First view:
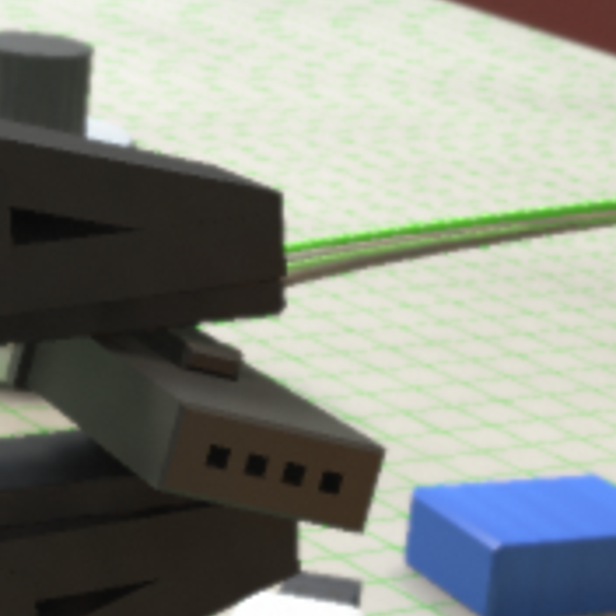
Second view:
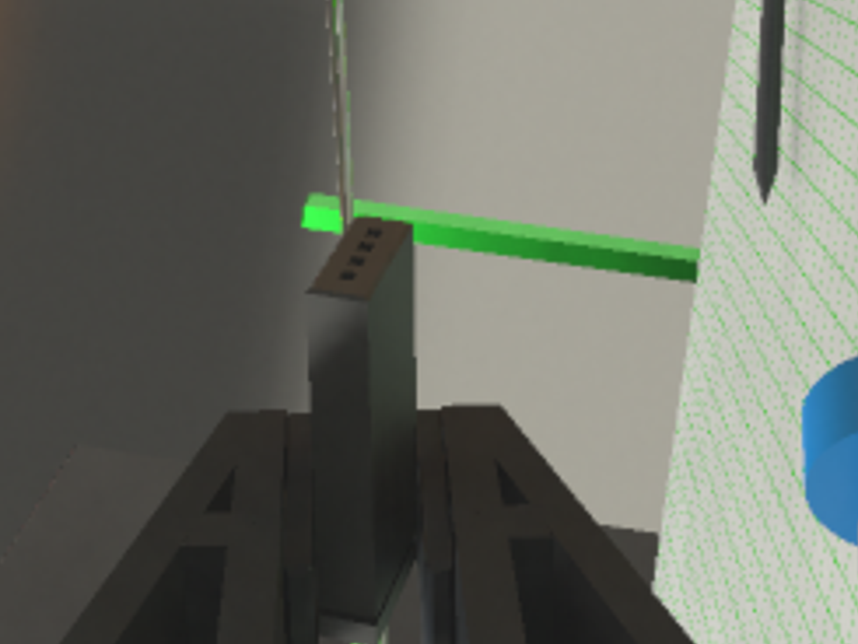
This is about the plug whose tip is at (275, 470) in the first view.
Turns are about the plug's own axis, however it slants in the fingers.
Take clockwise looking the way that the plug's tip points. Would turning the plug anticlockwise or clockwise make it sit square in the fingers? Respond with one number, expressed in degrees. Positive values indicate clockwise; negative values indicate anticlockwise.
19
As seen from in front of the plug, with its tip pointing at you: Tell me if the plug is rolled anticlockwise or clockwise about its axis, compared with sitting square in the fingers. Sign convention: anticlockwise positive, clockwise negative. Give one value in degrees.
-19
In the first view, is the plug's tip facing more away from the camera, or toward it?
Toward
